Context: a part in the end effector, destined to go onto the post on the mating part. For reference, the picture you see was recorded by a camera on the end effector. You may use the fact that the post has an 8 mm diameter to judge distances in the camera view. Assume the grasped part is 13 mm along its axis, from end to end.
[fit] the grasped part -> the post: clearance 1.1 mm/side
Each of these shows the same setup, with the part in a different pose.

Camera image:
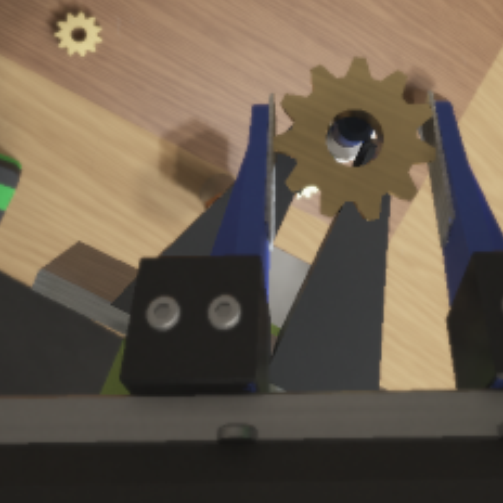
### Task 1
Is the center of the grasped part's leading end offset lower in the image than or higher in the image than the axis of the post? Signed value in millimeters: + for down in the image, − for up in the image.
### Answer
4.1
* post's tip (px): (356, 121)
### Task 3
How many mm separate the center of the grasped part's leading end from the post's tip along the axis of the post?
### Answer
Unclear when looking along the axis: probably 0 to 10 mm. A look from the side would help.

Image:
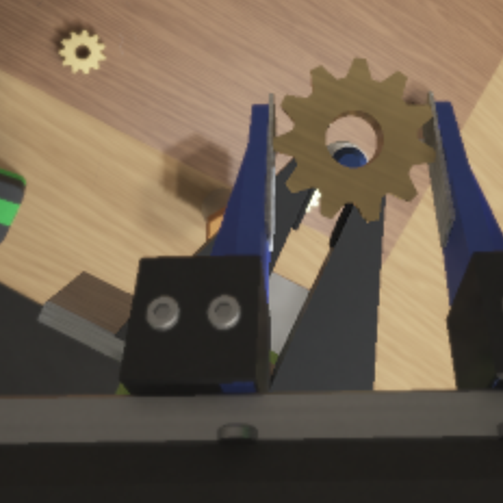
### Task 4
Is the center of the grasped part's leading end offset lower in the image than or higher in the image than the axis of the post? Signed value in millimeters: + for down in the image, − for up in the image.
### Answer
-4.4
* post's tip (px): (349, 165)
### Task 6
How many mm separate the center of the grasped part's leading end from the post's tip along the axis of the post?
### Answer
Unclear when looking along the axis: probably 3 to 18 mm. A look from the side would help.

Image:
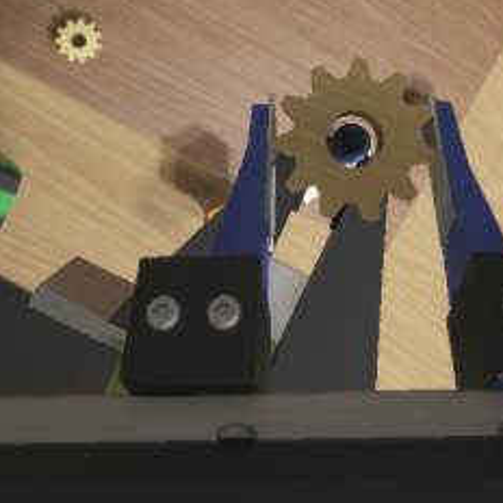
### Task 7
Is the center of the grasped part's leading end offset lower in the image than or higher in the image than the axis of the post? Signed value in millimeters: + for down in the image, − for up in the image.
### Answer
0.0
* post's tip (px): (351, 142)
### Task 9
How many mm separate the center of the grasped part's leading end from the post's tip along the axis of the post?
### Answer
Unclear when looking along the axis: probably 0 to 11 mm. A look from the side would help.

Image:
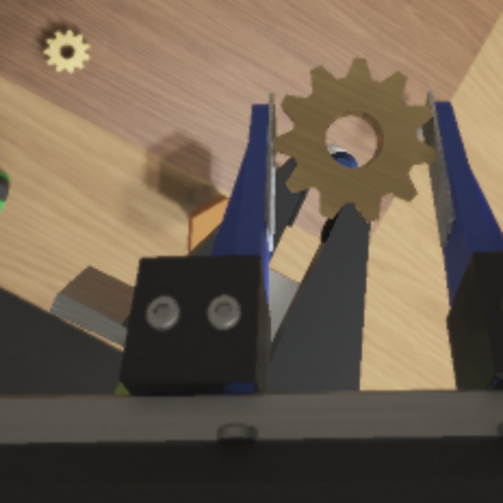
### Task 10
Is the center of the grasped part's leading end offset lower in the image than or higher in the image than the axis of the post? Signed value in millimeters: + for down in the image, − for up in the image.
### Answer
-5.1
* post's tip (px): (341, 168)
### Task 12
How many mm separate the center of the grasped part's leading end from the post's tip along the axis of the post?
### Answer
Unclear when looking along the axis: probably 18 to 33 mm. A look from the side would help.

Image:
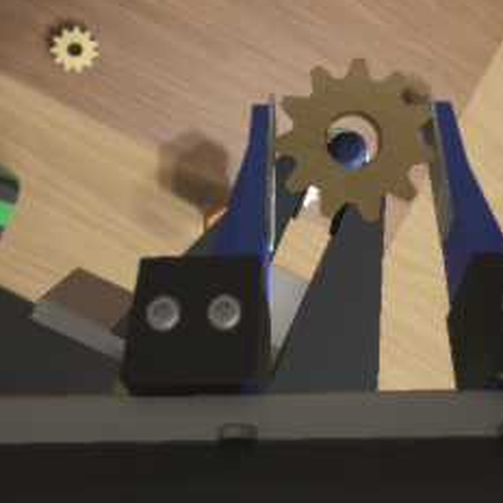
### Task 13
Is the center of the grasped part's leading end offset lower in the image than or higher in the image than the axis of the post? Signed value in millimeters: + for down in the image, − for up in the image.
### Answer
-1.4
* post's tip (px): (348, 149)
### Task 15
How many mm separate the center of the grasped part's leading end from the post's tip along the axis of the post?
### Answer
Unclear when looking along the axis: probably 0 to 13 mm. A look from the side would help.

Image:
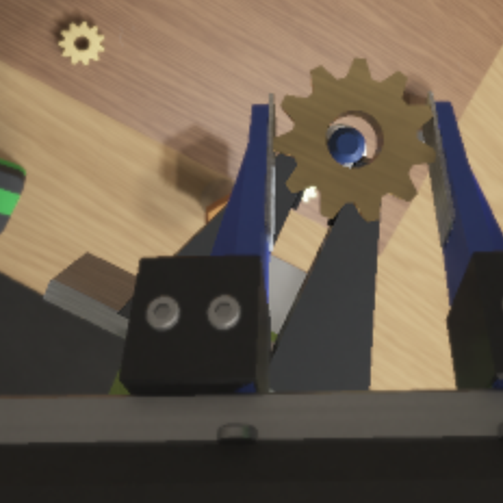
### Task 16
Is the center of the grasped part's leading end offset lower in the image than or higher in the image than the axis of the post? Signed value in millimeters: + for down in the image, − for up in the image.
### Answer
0.0
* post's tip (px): (347, 144)
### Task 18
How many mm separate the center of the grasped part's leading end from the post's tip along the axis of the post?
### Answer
Unclear when looking along the axis: probably 6 to 21 mm. A look from the side would help.

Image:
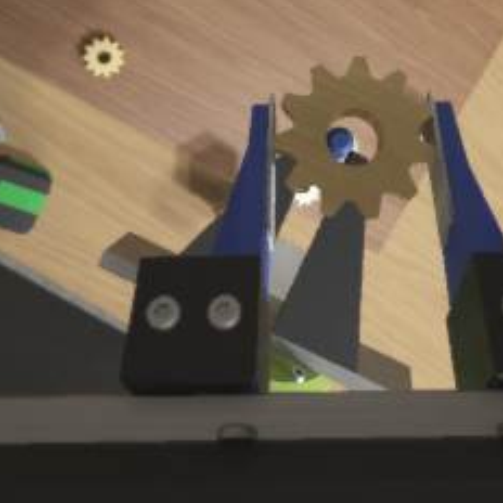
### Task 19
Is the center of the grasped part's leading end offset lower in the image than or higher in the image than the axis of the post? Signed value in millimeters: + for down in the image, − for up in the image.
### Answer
3.7
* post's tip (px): (340, 140)
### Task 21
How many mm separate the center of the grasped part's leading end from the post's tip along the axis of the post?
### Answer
Unclear when looking along the axis: probably 45 to 64 mm. A look from the side would help.

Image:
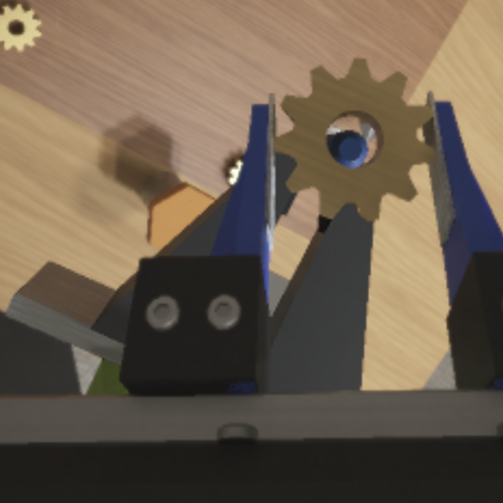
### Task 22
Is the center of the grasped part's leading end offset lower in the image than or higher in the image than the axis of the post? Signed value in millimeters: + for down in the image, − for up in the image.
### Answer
-1.4
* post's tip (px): (350, 149)
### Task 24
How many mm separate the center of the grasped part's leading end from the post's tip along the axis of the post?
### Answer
Unclear when looking along the axis: probably 0 to 14 mm. A look from the side would help.
